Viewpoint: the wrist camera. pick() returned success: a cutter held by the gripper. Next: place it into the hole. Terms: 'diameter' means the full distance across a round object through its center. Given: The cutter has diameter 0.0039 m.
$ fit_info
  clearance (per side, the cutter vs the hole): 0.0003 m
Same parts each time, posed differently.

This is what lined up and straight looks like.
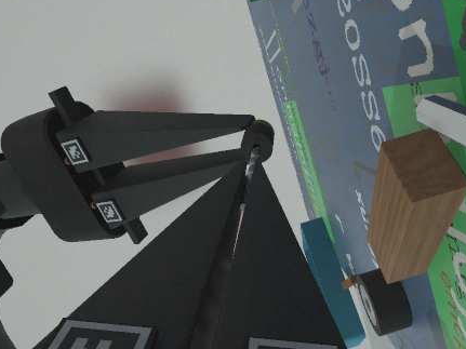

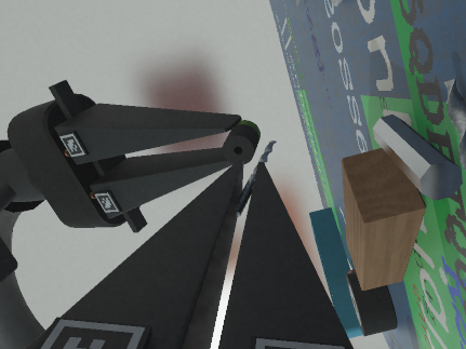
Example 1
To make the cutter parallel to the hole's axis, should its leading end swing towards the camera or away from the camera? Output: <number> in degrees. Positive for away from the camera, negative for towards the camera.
7
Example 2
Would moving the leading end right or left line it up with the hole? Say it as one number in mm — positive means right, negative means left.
-14.5
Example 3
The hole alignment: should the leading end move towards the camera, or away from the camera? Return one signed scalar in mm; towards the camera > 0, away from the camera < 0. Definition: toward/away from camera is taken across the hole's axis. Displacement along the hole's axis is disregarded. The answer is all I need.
-11.4

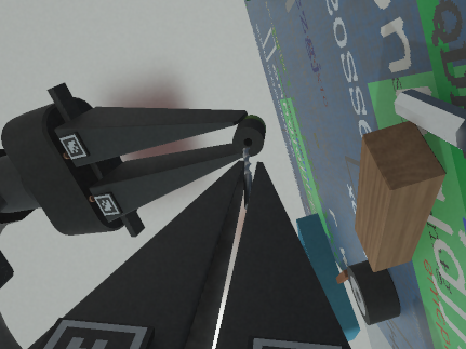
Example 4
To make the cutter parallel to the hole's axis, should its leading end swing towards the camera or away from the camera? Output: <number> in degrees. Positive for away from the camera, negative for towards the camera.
-2
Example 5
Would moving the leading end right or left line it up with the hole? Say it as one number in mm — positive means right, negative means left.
0.0

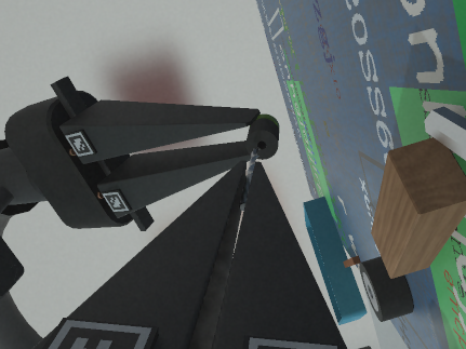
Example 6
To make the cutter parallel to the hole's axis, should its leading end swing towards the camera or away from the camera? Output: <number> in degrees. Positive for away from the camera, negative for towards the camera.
-4
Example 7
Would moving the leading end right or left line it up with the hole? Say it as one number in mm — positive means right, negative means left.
2.4
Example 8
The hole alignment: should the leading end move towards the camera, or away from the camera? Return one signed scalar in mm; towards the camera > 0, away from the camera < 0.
1.9
